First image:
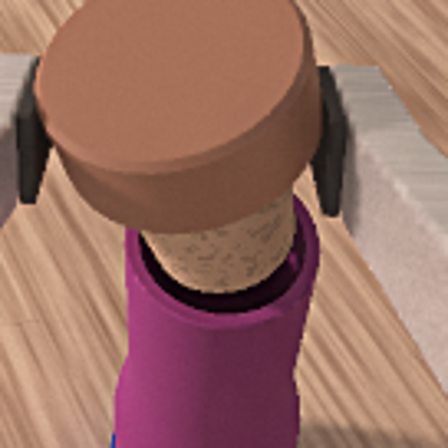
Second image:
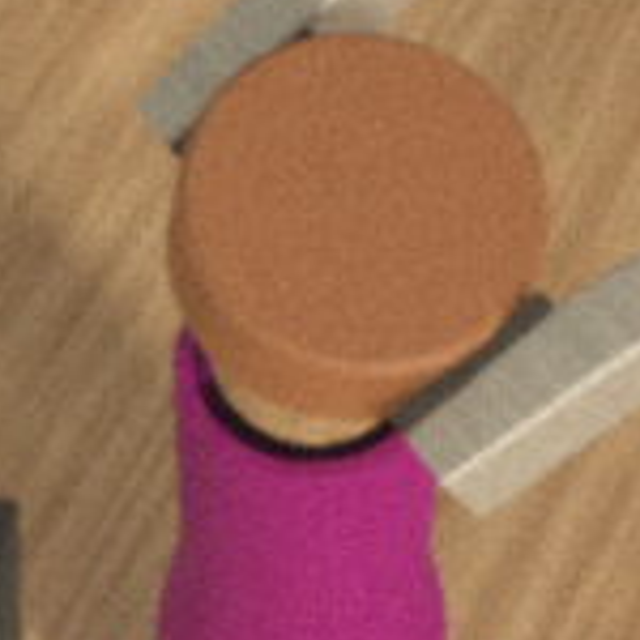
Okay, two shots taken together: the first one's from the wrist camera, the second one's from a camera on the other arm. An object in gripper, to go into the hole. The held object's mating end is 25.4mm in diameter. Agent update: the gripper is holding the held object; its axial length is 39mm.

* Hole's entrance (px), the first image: (221, 238)
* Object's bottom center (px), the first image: (222, 229)
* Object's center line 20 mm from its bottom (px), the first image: (197, 148)
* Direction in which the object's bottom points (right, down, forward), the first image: [0.26, 0.69, 0.68]
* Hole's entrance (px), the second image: (310, 361)
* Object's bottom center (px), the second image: (310, 348)
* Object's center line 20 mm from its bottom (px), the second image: (336, 275)
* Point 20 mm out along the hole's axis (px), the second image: (313, 255)
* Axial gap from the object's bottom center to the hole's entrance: 2.6 mm
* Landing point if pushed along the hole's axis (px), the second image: (309, 361)
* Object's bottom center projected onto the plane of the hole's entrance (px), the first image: (222, 238)

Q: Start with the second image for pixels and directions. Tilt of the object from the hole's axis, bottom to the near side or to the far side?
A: Far side

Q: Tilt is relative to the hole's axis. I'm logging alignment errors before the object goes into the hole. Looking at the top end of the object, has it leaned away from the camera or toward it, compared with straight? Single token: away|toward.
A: toward

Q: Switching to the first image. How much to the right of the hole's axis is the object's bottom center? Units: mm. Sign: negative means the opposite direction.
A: 0.1
